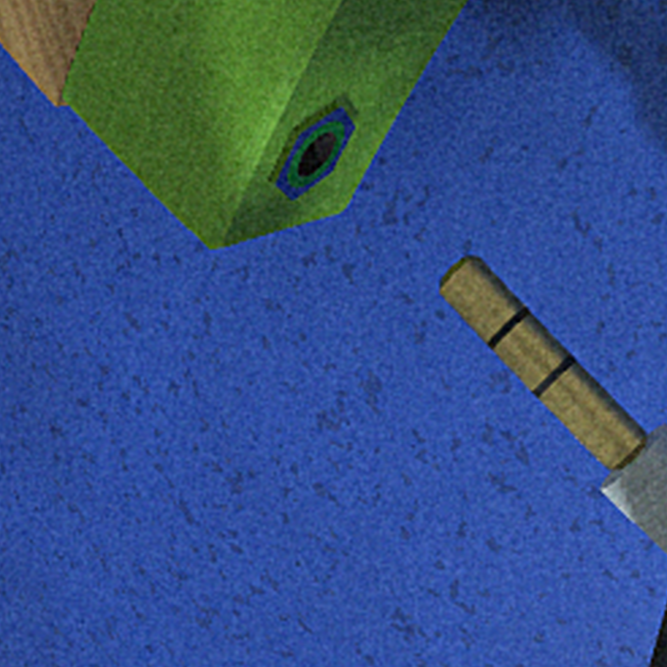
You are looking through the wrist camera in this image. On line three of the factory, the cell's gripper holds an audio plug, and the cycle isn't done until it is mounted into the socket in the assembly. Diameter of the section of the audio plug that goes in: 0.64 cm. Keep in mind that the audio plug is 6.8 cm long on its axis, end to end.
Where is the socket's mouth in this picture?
(316, 154)
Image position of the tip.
(453, 268)
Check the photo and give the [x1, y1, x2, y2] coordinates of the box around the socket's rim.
[297, 131, 335, 177]
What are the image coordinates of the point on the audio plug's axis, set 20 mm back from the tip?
(572, 394)
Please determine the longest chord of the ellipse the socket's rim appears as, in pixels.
55
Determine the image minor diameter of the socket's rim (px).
23
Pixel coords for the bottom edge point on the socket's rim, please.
(299, 176)
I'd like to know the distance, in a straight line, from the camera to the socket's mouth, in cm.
10.9 cm
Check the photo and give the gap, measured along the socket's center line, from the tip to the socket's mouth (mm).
23
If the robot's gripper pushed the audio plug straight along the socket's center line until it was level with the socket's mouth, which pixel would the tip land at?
(316, 154)
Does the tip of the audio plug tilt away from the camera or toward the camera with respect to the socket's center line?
Toward
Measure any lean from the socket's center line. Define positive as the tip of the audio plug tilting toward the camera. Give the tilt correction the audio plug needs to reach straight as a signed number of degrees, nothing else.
-5
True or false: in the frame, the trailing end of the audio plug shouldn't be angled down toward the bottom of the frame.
True
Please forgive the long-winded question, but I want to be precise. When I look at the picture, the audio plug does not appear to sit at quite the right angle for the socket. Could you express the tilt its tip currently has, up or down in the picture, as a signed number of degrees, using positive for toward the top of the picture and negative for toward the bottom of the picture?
+8°
